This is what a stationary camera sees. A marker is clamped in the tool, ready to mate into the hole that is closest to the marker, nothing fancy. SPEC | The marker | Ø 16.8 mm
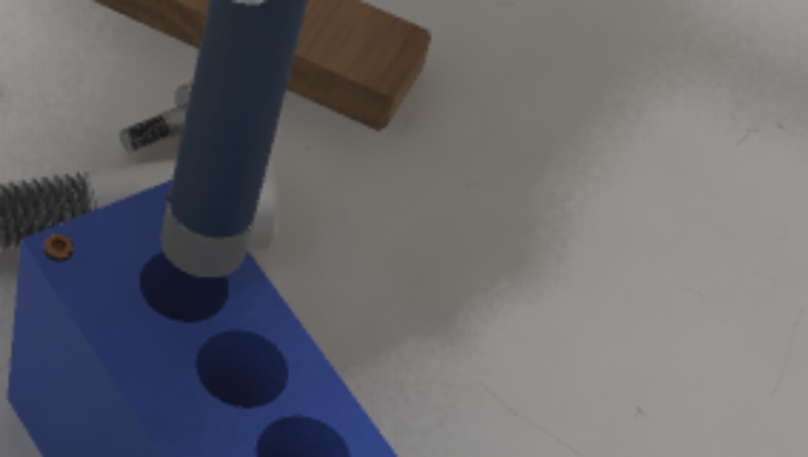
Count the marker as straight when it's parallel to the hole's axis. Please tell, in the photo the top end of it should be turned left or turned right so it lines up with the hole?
left
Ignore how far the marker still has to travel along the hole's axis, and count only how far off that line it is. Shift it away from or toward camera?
Toward
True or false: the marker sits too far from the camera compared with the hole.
True
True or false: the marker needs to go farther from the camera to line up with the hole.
False
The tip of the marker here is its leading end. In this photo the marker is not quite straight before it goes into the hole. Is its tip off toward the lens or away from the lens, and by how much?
Toward the lens, 3.3°
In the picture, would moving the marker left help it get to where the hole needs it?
Yes
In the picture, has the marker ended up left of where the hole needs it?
No
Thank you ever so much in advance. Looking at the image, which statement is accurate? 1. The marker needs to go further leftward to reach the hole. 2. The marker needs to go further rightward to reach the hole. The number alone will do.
1
